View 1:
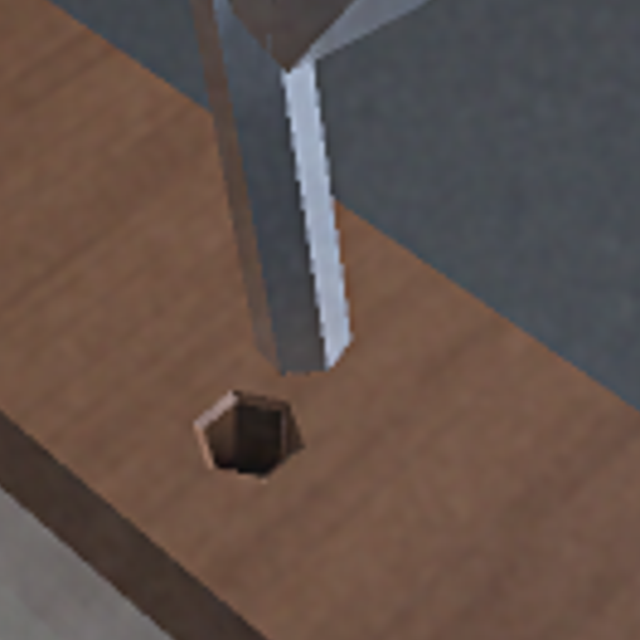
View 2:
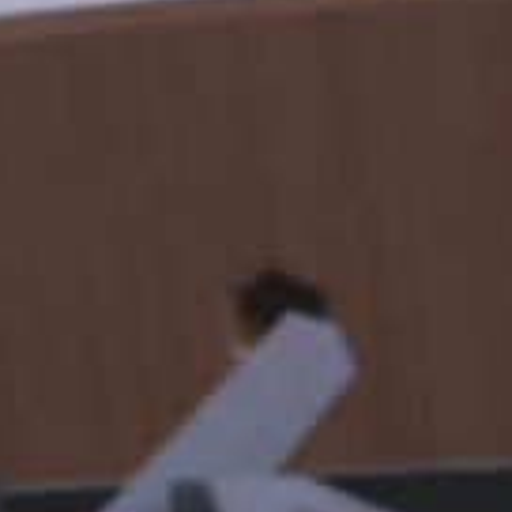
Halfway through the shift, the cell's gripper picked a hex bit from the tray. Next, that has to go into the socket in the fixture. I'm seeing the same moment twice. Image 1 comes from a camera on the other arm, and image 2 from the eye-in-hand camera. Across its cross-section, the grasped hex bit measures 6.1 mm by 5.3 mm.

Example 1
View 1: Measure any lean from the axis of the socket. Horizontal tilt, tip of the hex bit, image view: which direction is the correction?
Left
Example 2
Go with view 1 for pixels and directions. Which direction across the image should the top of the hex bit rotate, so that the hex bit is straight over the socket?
Right
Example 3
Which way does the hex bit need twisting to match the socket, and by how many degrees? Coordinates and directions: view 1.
Clockwise, 15°
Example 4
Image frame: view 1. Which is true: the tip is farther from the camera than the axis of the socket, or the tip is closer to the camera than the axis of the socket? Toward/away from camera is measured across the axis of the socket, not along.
closer
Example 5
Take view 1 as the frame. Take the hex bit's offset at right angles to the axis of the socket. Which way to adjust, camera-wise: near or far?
Far.
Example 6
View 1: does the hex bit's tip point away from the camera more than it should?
no
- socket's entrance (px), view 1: (248, 434)
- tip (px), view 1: (304, 348)
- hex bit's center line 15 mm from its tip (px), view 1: (273, 159)
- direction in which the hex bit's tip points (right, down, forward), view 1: [0.16, 0.69, 0.70]
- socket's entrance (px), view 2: (277, 321)
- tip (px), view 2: (308, 356)
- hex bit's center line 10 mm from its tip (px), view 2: (253, 419)
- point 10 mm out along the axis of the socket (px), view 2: (258, 375)
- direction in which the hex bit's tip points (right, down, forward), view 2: [0.40, -0.47, 0.79]
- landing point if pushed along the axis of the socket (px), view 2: (325, 297)
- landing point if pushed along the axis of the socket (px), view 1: (298, 450)
